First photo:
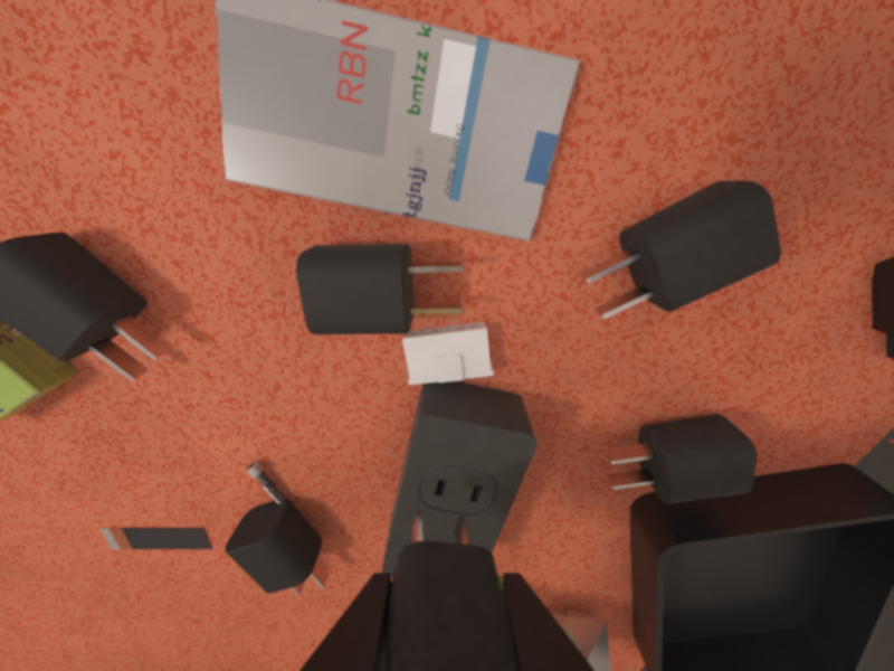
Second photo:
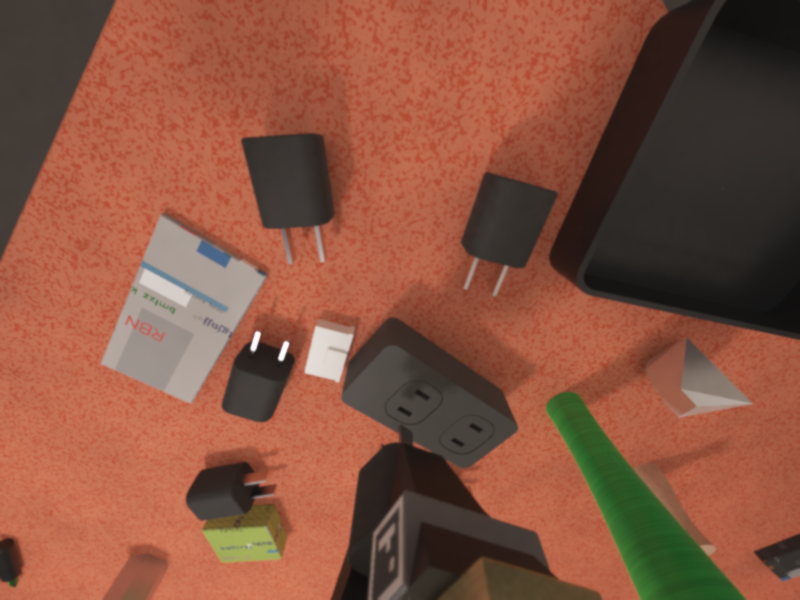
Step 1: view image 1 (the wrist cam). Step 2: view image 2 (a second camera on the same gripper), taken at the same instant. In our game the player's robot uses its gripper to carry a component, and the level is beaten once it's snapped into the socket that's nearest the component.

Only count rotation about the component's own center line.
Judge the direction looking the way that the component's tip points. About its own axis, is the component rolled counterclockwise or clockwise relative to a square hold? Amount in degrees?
Clockwise, 13°

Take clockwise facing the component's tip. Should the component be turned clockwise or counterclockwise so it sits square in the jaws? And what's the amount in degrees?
Clockwise, 13°

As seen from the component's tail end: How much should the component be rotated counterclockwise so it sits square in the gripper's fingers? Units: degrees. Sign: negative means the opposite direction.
13

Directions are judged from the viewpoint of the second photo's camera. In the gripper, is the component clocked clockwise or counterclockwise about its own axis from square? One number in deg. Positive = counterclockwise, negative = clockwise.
-13
